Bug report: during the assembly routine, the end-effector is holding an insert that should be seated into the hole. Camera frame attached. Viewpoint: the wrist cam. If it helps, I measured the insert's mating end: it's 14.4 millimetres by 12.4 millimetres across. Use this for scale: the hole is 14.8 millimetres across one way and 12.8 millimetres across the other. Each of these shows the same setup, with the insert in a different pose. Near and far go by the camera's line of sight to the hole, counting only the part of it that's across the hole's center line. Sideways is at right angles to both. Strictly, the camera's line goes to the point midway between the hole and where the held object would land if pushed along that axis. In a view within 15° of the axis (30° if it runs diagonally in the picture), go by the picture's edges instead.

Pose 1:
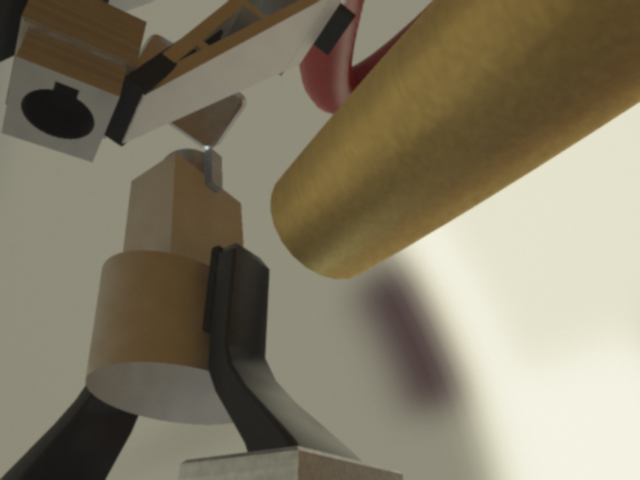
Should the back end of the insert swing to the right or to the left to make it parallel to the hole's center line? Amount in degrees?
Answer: left, 3°

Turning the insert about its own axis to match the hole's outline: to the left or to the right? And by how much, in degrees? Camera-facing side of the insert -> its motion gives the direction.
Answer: left, 24°

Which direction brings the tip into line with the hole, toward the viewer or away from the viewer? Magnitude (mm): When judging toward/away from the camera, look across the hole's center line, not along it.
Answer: toward, 4.7 mm

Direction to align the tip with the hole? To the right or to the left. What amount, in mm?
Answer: left, 27.4 mm

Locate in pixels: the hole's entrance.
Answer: [58, 115]

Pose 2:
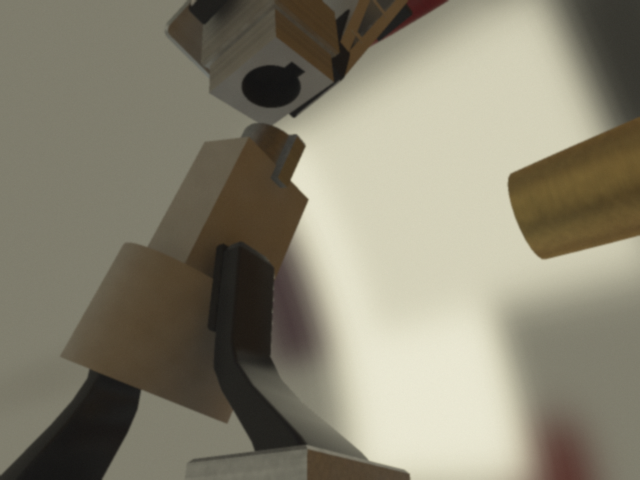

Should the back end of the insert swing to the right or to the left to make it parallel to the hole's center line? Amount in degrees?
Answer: right, 24°

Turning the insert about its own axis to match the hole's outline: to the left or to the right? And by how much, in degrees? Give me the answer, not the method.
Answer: left, 9°

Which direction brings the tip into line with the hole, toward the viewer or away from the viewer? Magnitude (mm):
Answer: away, 2.2 mm

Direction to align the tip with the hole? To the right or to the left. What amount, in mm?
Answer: right, 0.1 mm

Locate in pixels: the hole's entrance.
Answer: [271, 87]
